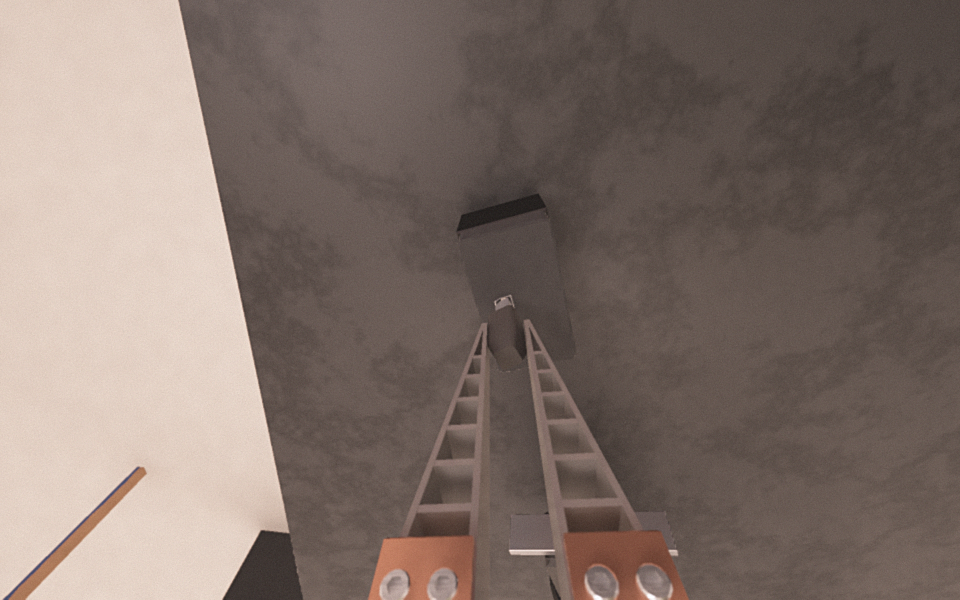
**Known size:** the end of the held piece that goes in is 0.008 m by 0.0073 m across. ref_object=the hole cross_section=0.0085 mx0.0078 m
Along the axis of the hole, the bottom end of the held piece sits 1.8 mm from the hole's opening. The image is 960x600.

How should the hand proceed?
Twist the held piece 13.9 deg clockwise, as seen from its back end. Then push it straight in.
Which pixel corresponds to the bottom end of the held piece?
[504, 306]
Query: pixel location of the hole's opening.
[504, 305]
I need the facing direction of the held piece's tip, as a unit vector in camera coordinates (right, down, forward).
[0.04, -0.46, 0.89]
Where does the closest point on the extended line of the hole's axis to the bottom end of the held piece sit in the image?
[504, 307]
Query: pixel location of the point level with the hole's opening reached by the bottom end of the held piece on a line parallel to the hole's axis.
[504, 305]
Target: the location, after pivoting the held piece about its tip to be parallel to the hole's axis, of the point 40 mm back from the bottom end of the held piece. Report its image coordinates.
[508, 357]
